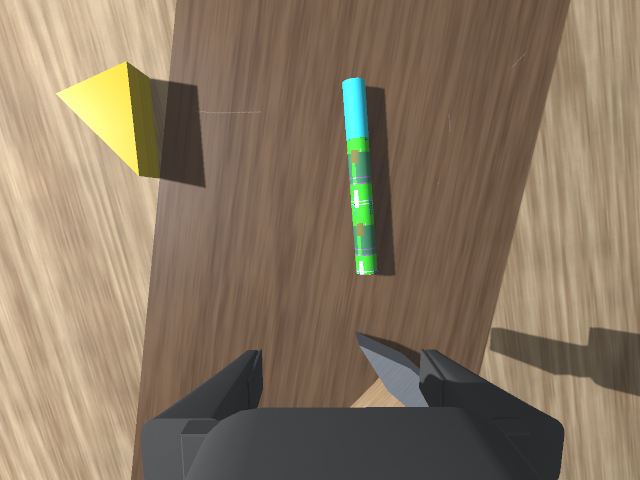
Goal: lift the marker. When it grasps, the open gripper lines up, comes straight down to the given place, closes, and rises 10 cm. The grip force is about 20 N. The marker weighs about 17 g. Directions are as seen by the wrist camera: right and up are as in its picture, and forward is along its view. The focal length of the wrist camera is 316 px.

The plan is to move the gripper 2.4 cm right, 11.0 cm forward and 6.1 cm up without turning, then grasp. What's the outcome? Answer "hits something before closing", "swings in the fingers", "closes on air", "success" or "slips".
success

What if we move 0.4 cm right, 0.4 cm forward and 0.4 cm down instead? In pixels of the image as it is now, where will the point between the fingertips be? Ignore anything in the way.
(348, 373)

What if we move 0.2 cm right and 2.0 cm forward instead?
(342, 351)

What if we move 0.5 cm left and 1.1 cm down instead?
(328, 393)

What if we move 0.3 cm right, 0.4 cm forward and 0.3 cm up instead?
(348, 359)

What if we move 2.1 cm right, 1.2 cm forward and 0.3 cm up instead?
(385, 351)

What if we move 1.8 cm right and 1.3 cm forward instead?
(378, 357)

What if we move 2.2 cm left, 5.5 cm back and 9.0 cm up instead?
(267, 103)

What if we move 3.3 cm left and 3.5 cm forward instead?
(275, 342)
